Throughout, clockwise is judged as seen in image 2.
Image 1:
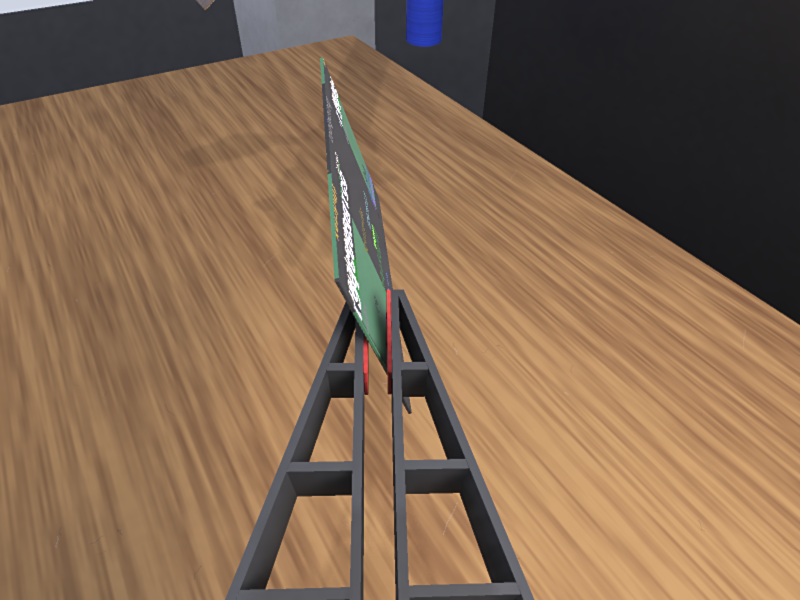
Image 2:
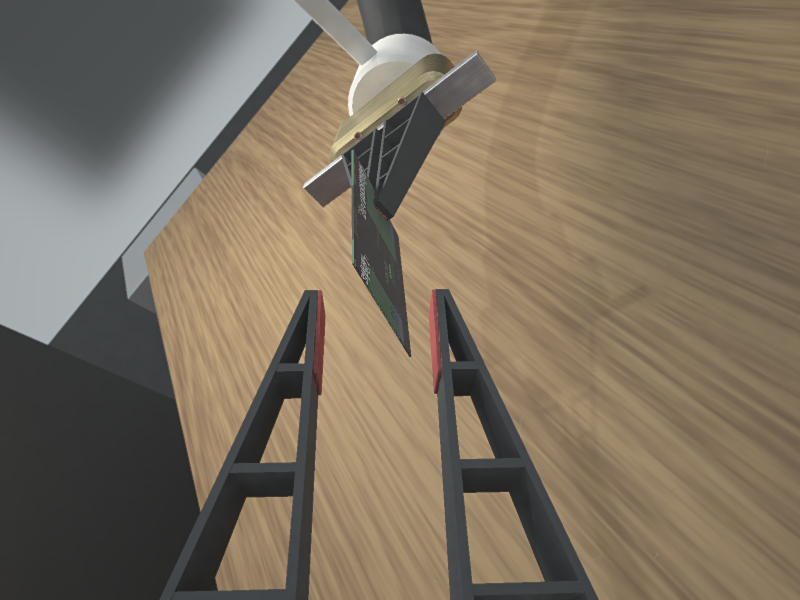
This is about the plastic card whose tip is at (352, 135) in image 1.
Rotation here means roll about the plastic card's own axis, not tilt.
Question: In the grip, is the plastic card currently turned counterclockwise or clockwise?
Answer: clockwise

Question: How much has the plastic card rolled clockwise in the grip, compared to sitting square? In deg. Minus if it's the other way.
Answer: 16.9
